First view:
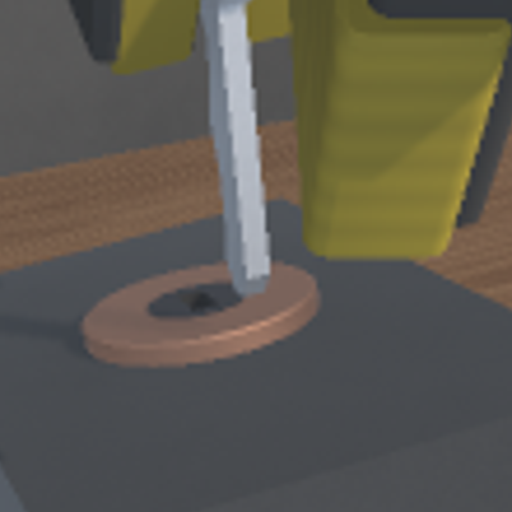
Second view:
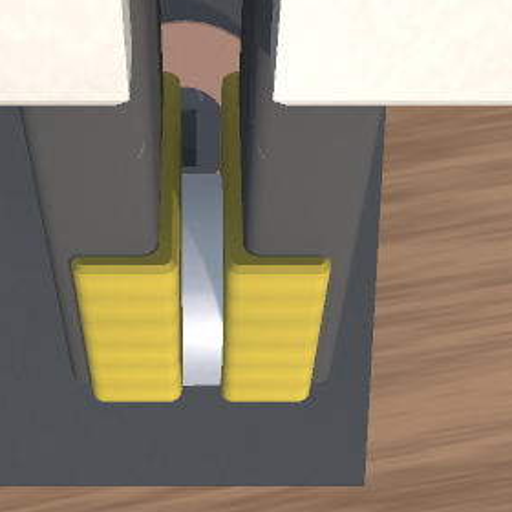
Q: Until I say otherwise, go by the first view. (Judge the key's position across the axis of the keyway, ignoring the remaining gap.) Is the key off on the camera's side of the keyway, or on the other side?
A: the camera's side

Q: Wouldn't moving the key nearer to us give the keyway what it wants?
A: No

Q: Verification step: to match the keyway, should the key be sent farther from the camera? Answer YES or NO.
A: YES

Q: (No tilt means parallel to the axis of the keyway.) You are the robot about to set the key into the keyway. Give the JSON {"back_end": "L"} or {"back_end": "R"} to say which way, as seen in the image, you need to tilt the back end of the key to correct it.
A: {"back_end": "L"}

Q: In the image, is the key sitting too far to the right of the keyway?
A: Yes

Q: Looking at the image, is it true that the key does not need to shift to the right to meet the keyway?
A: Yes

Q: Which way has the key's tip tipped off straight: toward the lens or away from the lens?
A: Away from the lens, by 5.4°.

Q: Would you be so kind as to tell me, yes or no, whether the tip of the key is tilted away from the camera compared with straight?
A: Yes

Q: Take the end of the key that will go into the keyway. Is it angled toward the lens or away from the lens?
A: Away from the lens
